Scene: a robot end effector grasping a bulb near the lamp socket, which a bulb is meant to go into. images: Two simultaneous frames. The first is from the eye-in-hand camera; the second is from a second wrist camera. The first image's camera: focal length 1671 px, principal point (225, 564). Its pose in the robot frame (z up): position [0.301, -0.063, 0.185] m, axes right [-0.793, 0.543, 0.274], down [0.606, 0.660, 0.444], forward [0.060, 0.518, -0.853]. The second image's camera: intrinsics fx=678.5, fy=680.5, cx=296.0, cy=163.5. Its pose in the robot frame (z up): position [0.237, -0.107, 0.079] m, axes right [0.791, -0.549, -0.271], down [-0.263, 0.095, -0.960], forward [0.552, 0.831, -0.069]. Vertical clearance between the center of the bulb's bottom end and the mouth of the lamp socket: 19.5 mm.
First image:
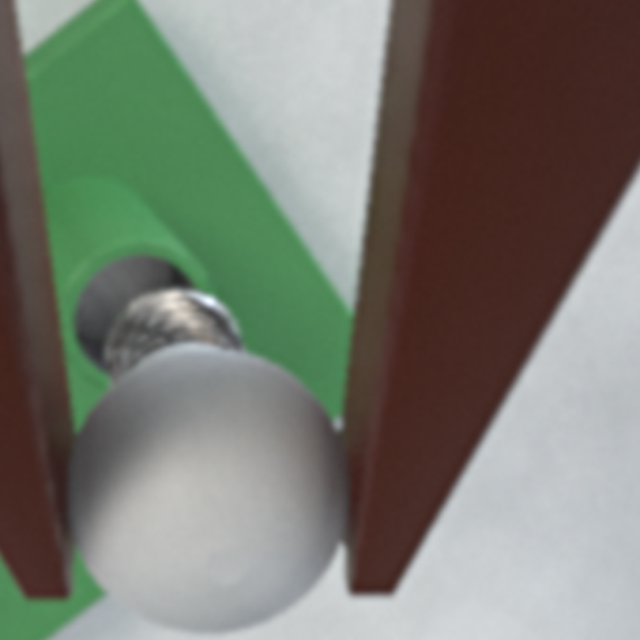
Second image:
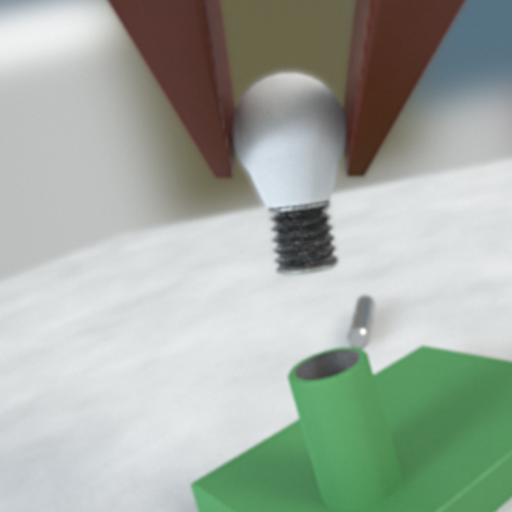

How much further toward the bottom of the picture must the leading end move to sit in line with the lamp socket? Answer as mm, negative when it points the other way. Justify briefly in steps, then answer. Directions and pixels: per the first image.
Leading end at (173, 349), lamp socket at (138, 318)
Gap along the axis ≈ 19.5 mm
Pushed straight in, it lands at (123, 282)
Its miss has a component of 37.6 px toward the top of the picture
Scale that way ≈ 9.9 px/mm
Offset = 37.6 / 9.9 = 3.8 mm
=> +3.8

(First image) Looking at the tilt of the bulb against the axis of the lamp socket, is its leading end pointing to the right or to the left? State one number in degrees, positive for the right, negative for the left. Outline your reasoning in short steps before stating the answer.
Leading end at (173, 349)
30 mm back along its center line: (216, 524)
If it were straight, that would be at (277, 490)
The difference has a component of 59.3 px to the left
At about 13.55 px/mm, that's 59.3 / 13.55 = 4.4 mm
Its rear end leans asin(4.4 / 30) = 8° that way, so its leading end points to the right
=> +8

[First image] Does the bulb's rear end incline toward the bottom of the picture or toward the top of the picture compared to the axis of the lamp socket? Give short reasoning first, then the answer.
Leading end at (173, 349)
30 mm back along its center line: (216, 524)
If it were straight, that would be at (277, 490)
The difference has a component of 29.1 px toward the bottom of the picture
At about 12.67 px/mm, that's 29.1 / 12.67 = 2.3 mm
Its rear end leans asin(2.3 / 30) = 4° that way, so its leading end points toward the top of the picture
=> down

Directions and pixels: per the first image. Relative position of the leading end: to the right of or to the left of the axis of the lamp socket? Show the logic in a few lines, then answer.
Leading end at (173, 349), lamp socket at (138, 318)
Gap along the axis ≈ 19.5 mm
Pushed straight in, it lands at (123, 282)
Its miss has a component of 14.3 px to the left
Scale that way ≈ 10.09 px/mm
Offset = 14.3 / 10.09 = 1.4 mm
=> left

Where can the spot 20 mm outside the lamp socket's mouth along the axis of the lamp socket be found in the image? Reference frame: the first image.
(190, 391)

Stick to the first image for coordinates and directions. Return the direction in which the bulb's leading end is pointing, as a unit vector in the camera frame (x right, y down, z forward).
[-0.13, -0.52, 0.84]

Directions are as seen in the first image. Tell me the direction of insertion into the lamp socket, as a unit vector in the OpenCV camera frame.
[-0.27, -0.44, 0.85]

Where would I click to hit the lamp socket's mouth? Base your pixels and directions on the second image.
(327, 364)

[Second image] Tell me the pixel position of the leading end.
(307, 268)

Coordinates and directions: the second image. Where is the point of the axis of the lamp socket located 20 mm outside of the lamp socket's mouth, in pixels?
(298, 263)

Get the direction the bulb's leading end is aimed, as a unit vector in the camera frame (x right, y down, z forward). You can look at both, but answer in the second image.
[0.13, 0.99, -0.01]

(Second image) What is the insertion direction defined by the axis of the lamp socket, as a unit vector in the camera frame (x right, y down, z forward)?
[0.27, 0.96, 0.07]

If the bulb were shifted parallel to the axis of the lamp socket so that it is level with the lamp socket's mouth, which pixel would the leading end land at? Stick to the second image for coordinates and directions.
(335, 369)

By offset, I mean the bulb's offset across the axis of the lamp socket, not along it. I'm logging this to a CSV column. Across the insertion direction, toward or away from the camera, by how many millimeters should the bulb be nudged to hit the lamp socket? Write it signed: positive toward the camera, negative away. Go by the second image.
-3.9

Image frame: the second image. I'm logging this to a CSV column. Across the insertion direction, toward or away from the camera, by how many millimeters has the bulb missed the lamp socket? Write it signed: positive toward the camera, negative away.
3.9
